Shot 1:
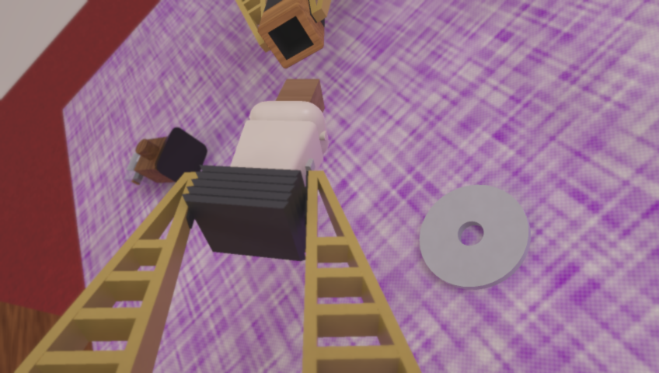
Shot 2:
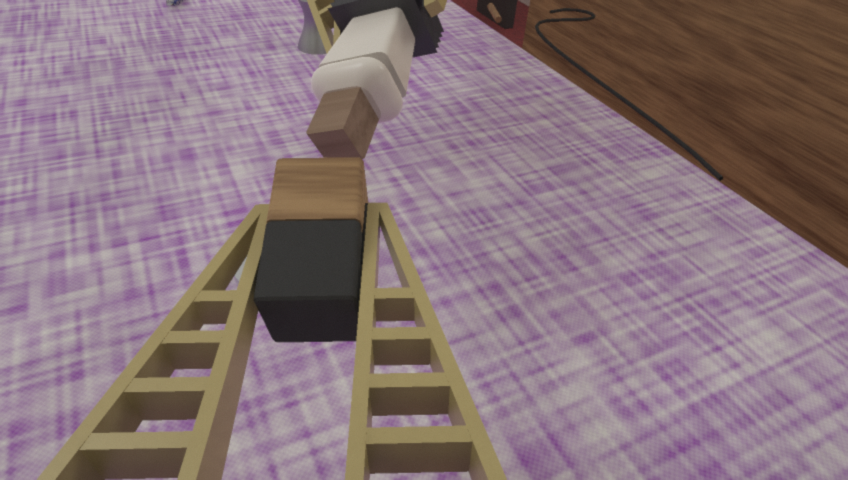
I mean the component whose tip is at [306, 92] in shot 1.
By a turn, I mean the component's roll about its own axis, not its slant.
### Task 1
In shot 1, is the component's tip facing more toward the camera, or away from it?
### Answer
away
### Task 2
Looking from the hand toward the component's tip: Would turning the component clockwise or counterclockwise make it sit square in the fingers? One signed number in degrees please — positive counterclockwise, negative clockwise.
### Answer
-8
